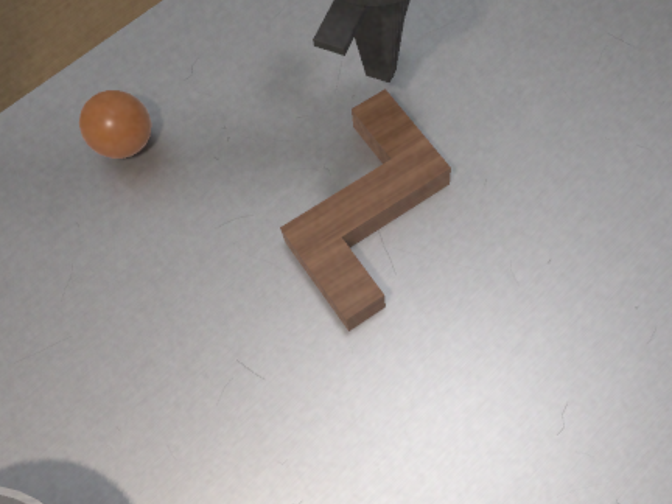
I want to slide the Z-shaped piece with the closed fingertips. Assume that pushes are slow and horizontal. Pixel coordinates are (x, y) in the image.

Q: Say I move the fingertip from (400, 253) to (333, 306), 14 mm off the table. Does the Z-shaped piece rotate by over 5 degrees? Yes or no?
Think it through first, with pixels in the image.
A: In the image, it goes mostly left.
The center of mass is at (367, 205).
The push's line passes below the center of mass.
Pushing left, below the center of mass, turns it clockwise.
Answer: Yes
